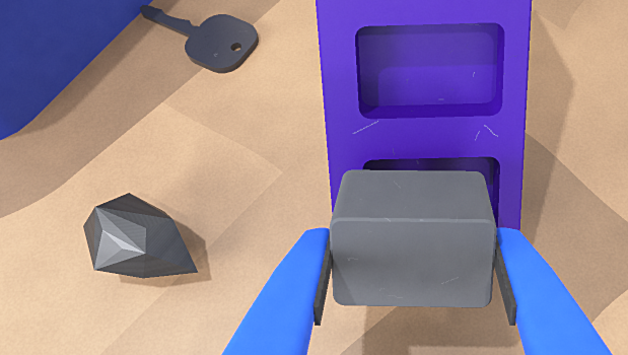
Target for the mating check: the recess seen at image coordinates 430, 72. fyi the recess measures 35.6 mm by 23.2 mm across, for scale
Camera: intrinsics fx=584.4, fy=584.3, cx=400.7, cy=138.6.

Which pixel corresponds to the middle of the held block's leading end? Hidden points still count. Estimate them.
(413, 210)
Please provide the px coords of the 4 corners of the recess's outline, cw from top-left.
(354, 26), (505, 22), (502, 115), (359, 119)
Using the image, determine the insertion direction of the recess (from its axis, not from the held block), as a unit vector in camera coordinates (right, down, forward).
[0.00, -0.36, 0.93]
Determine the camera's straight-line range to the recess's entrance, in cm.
14.3 cm
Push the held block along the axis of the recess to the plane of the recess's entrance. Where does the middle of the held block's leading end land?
(412, 196)
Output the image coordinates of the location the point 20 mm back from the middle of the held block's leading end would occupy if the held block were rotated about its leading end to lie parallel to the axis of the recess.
(414, 253)
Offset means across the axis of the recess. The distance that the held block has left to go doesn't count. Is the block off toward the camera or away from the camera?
away from the camera
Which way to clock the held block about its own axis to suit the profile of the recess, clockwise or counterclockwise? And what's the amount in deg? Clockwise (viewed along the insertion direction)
counterclockwise, 2 degrees
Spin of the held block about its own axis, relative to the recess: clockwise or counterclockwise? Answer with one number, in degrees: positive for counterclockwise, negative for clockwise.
-2
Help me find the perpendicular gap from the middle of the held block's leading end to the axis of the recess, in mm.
34 mm
